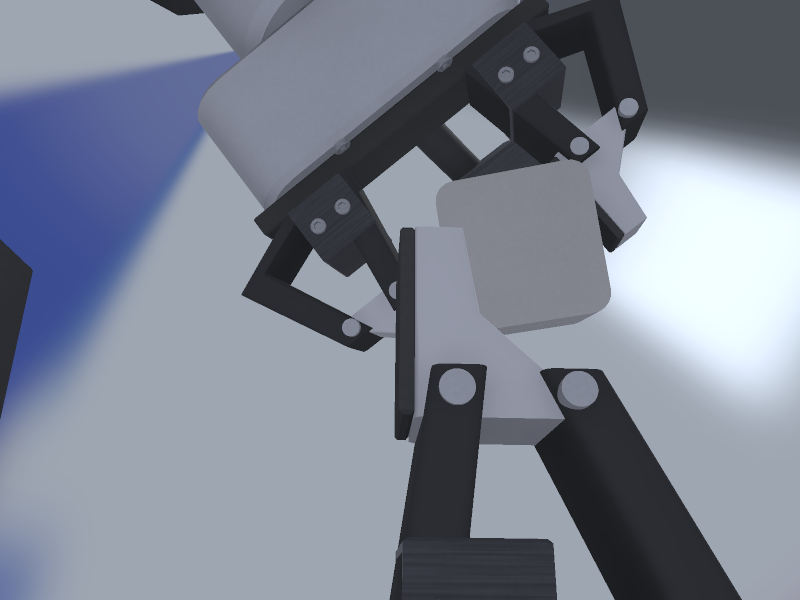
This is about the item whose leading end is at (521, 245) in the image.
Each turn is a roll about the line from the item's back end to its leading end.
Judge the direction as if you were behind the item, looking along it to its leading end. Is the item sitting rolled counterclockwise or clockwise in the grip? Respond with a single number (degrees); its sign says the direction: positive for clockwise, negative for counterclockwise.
-29.2
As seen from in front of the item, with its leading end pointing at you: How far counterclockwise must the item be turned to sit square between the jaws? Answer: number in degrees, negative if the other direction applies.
29.2
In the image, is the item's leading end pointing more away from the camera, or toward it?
toward
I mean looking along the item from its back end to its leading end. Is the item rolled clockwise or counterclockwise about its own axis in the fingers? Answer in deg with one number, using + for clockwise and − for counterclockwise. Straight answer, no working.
-29.2
